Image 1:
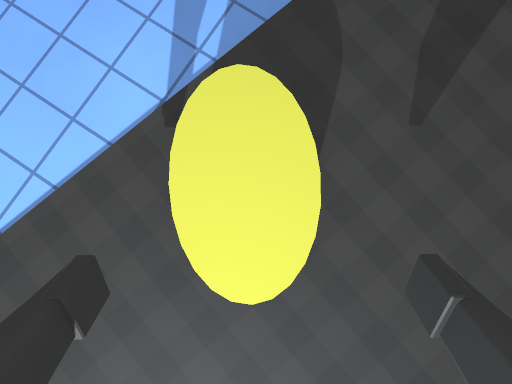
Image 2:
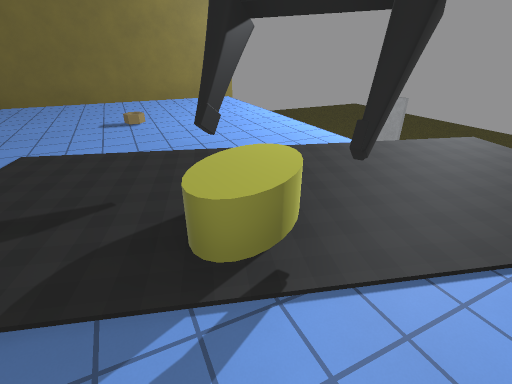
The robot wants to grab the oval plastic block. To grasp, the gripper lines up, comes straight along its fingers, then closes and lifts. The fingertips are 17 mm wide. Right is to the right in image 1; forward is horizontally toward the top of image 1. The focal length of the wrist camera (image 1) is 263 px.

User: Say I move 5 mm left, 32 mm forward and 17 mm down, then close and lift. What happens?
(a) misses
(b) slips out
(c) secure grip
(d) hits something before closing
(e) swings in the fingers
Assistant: c

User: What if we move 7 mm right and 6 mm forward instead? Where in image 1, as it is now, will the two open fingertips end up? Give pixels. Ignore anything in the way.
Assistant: (123, 258) and (428, 257)

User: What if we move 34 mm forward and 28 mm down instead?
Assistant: (142, 188) and (371, 187)
